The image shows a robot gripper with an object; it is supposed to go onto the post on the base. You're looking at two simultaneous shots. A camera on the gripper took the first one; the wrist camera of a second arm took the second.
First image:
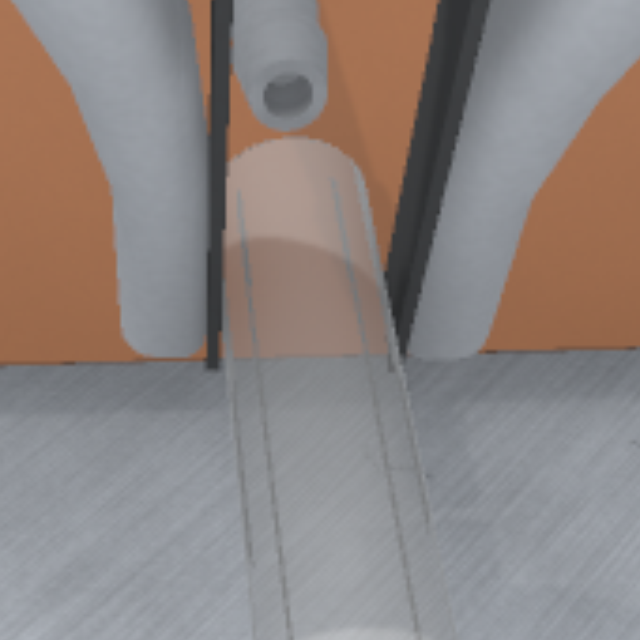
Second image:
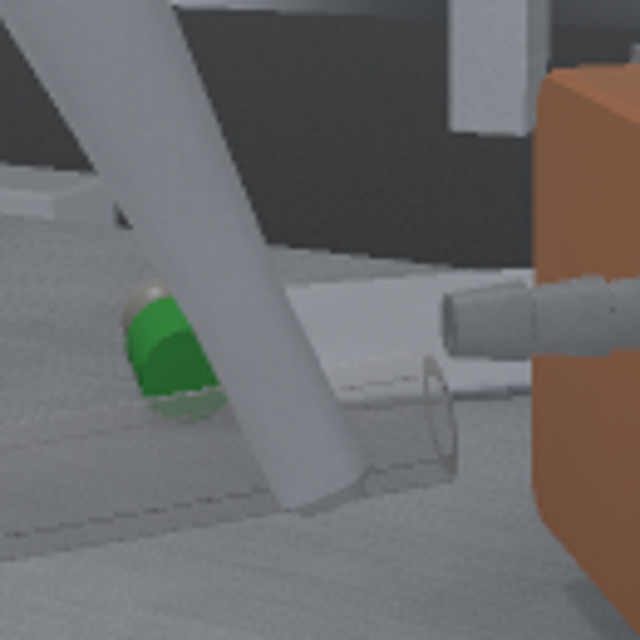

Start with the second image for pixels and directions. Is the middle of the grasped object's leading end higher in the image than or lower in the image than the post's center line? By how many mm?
lower, 7.4 mm
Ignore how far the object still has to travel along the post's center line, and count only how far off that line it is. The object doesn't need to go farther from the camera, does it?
No, it doesn't.
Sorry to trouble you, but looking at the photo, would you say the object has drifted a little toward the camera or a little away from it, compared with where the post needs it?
away
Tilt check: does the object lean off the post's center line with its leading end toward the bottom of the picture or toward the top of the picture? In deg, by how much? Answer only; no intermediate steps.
up, 6 degrees
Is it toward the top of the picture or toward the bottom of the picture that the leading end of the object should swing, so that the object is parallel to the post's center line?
down
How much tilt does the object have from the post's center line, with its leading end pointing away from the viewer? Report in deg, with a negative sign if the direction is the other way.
-2
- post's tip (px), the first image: (288,95)
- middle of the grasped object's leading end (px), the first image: (287,200)
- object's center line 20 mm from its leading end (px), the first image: (317,396)
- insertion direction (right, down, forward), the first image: [-0.05, -0.67, 0.74]
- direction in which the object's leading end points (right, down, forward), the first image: [-0.06, -0.75, 0.66]
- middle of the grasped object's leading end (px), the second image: (440,416)
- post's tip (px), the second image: (448,325)
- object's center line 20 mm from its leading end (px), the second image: (202,458)
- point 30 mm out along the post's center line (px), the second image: (84,347)
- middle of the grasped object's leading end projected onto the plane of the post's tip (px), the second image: (449,415)
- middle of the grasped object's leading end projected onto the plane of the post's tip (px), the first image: (286,194)
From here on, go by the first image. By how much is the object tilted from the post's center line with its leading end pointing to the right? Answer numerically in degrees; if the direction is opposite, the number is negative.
1
